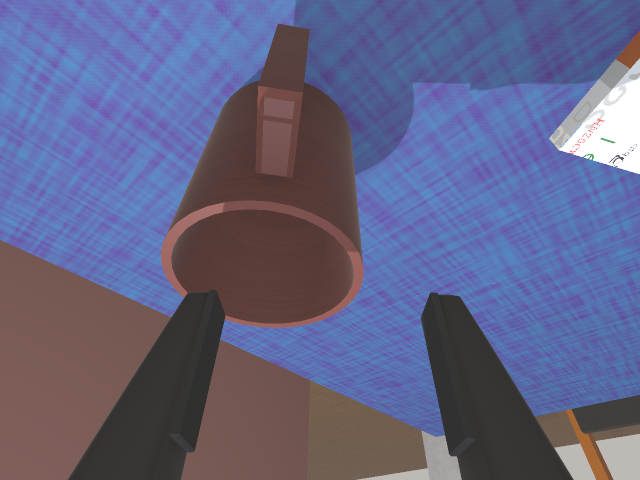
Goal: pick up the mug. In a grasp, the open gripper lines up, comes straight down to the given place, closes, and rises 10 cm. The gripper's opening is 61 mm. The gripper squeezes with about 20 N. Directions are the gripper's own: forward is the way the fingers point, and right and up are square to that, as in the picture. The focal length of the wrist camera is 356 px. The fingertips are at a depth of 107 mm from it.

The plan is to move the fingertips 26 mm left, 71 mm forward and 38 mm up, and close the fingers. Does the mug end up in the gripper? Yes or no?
Yes

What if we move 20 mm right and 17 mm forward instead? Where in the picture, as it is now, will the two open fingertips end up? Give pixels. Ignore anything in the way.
(291, 259) and (474, 261)

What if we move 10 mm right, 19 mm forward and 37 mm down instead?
(272, 314) and (420, 316)
